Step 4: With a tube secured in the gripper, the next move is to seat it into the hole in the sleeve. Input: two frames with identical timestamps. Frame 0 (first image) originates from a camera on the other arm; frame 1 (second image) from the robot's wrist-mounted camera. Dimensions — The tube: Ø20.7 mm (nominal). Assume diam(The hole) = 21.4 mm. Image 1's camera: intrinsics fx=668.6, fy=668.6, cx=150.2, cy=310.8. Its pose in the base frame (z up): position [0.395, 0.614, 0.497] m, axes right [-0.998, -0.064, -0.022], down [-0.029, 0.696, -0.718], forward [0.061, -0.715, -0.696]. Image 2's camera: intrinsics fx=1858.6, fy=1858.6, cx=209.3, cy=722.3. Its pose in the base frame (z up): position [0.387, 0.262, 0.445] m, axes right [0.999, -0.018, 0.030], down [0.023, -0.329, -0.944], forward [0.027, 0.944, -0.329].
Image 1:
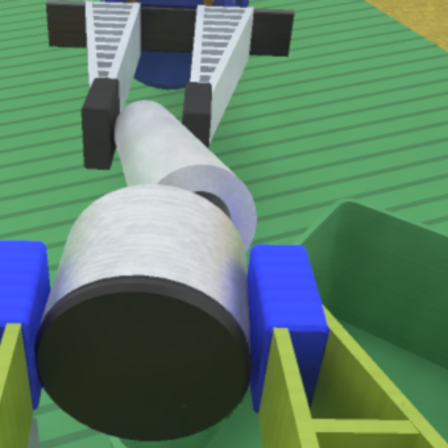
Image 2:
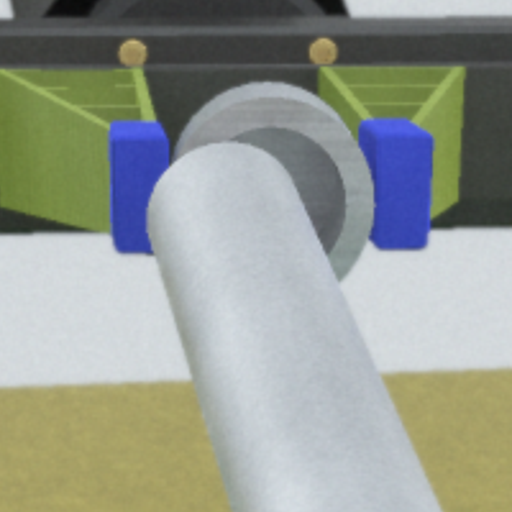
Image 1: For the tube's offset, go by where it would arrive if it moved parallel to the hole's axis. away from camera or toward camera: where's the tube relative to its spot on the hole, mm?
toward camera, 1 mm
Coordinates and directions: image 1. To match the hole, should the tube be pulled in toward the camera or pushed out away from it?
Pushed out
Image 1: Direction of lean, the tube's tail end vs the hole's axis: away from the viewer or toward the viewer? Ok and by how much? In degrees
Away, 18°
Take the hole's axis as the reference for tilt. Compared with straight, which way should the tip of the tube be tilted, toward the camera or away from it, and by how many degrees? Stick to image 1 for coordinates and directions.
Away from the camera, 18°
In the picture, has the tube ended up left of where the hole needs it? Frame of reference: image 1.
No
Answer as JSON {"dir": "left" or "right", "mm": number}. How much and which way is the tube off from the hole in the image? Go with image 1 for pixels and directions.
{"dir": "right", "mm": 7}
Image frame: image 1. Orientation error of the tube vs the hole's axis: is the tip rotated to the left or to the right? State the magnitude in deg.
Right, 9°
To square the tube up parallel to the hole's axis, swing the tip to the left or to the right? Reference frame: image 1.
Left
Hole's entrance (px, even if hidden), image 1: (155, 265)
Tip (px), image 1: (198, 223)
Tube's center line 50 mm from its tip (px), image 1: (166, 169)
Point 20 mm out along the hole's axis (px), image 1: (163, 202)
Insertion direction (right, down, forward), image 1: [-0.08, 0.64, -0.77]
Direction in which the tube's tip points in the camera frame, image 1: [0.09, 0.38, -0.92]
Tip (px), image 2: (222, 216)
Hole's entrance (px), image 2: (270, 206)
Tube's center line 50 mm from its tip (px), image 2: (296, 411)
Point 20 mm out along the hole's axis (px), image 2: (274, 229)
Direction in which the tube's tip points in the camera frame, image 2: [-0.16, -0.65, 0.74]
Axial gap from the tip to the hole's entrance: 12 mm
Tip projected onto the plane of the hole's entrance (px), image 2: (222, 202)
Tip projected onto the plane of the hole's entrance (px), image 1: (196, 264)
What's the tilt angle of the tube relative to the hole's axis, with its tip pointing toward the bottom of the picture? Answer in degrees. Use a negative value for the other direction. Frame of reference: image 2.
-17
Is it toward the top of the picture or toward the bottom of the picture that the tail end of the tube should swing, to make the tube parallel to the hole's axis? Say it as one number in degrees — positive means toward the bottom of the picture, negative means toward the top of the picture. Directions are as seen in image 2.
-17
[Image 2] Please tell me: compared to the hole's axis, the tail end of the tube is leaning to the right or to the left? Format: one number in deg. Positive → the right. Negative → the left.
9
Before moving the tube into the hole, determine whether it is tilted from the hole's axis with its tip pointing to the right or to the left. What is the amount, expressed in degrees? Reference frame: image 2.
Left, 9°
